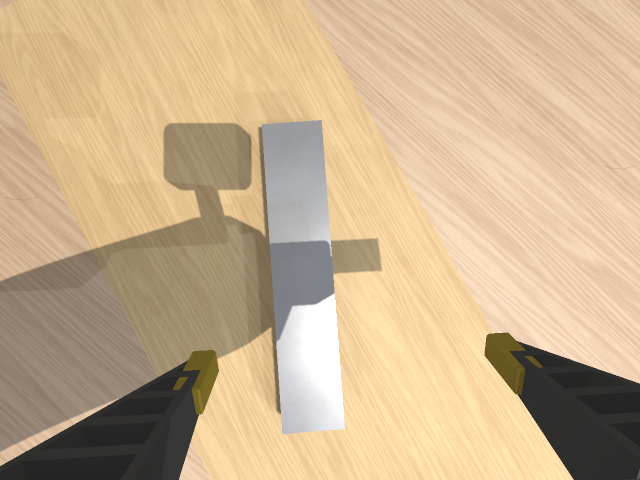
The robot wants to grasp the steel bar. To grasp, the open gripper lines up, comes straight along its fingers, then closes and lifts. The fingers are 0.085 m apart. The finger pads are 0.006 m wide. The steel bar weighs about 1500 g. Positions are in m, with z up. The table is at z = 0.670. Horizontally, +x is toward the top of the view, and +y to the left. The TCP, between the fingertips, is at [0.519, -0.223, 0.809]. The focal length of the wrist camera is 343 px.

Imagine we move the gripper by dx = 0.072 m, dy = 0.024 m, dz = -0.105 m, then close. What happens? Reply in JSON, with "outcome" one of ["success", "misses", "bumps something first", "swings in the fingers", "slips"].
{"outcome": "misses"}

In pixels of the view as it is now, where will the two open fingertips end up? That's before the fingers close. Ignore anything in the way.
[229, 194] and [363, 187]

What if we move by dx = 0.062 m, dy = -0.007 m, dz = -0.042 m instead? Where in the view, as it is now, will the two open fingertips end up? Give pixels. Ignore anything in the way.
[263, 192] and [451, 182]

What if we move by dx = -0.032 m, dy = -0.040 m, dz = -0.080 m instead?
[331, 376] and [486, 367]

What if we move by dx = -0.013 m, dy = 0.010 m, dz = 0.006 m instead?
[177, 410] and [463, 392]

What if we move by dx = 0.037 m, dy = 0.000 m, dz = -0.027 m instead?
[238, 247] and [449, 235]

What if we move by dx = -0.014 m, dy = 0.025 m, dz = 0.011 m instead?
[118, 425] and [419, 406]

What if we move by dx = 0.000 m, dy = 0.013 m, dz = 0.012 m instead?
[158, 373] and [459, 355]

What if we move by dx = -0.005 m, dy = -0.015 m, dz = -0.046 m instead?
[281, 341] and [468, 330]

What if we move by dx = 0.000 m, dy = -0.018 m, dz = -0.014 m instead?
[278, 349] and [514, 334]
